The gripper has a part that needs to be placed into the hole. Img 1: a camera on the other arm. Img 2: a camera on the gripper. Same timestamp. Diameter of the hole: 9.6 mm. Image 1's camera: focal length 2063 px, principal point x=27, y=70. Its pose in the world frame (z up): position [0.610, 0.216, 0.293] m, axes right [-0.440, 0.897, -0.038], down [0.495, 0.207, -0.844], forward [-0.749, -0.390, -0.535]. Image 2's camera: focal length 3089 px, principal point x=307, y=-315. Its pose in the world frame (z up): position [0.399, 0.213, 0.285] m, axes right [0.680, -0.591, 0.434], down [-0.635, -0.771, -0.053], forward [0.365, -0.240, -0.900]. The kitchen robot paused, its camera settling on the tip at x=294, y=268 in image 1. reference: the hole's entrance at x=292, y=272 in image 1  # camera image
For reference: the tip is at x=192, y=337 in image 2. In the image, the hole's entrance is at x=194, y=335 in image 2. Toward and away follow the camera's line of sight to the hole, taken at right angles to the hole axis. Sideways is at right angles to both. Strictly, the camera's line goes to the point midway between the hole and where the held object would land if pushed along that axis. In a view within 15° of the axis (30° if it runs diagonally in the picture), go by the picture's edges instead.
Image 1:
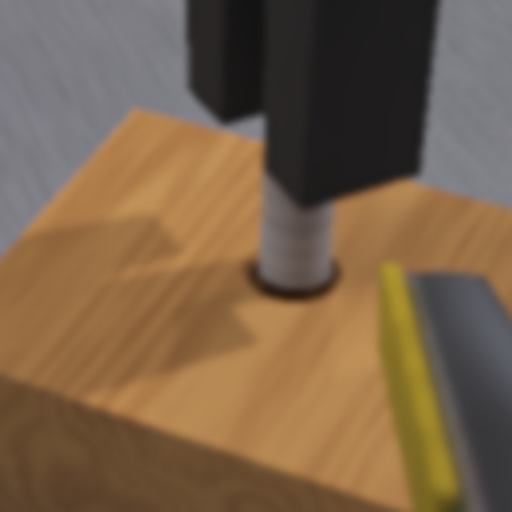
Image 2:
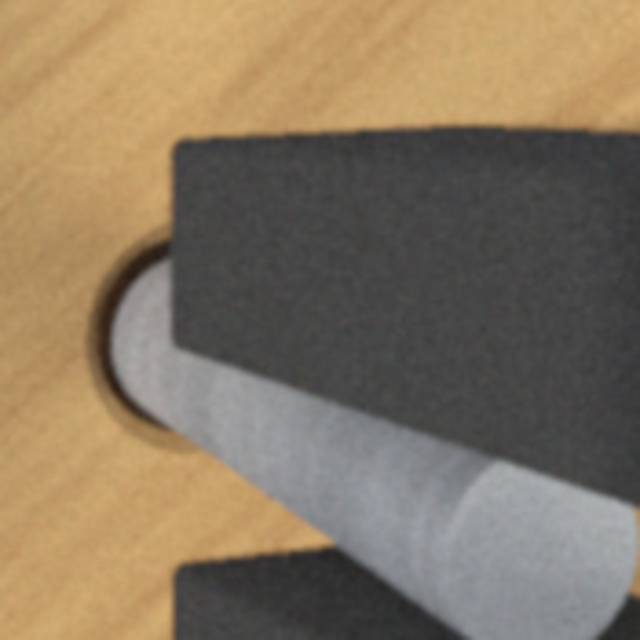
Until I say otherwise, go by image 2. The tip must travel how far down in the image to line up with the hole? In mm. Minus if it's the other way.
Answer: -0.1
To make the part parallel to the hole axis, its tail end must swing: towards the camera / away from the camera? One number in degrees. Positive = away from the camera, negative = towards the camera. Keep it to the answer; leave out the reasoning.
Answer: +1
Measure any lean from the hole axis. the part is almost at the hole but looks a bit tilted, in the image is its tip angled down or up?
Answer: its tip is angled up.
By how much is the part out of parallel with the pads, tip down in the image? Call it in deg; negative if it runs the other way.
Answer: -4
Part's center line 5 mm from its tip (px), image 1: x=296, y=231
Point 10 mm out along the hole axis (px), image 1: x=295, y=202
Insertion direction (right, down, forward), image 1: [0.04, 0.84, 0.53]
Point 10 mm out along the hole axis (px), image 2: x=280, y=365
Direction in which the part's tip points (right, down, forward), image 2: [-0.38, -0.02, 0.92]
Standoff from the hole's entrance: 0.5 mm
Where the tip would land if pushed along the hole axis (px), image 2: x=188, y=335
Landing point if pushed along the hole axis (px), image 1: x=294, y=271
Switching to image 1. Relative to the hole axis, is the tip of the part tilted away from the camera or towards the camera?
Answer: Towards
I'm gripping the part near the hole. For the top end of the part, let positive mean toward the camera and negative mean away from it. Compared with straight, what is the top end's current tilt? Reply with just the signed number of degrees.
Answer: -5
